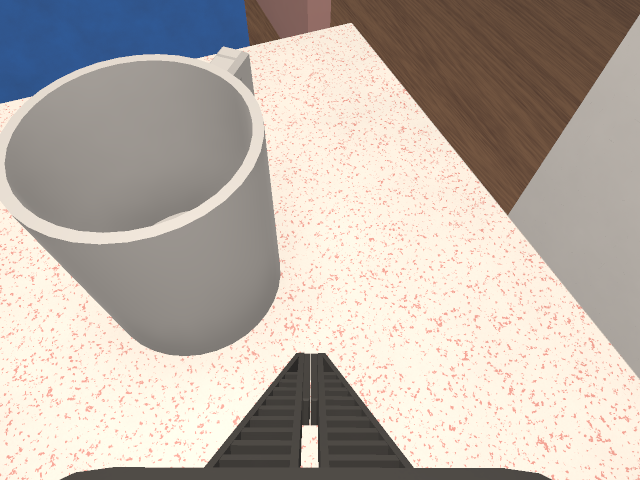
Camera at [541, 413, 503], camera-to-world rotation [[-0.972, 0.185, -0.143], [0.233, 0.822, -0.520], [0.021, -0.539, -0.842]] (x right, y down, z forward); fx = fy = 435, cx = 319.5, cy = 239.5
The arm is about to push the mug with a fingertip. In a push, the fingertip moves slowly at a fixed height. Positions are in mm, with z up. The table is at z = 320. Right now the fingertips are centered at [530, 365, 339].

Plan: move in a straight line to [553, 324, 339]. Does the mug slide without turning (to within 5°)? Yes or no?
Yes
